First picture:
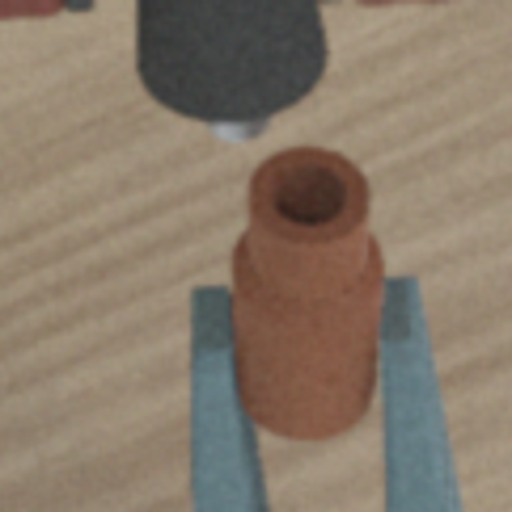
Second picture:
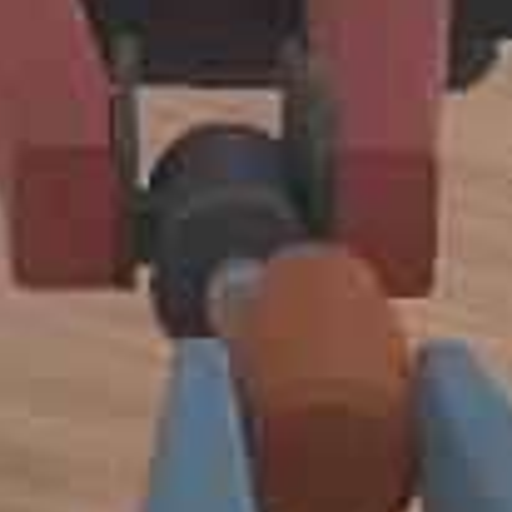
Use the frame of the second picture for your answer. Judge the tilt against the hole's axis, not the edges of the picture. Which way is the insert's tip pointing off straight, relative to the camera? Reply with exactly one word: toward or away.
toward

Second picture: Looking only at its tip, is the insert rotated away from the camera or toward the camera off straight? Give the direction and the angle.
Toward the camera, 5°

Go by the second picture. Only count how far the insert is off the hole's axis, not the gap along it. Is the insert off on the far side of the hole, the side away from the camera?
Yes

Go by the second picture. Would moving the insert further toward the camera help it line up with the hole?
Yes

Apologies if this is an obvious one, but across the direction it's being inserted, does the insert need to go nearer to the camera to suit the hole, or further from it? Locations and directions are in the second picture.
nearer

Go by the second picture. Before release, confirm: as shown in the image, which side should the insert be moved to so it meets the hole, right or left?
Right

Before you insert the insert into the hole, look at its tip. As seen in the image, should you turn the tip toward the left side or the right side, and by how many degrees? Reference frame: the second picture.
The left side, 4 degrees
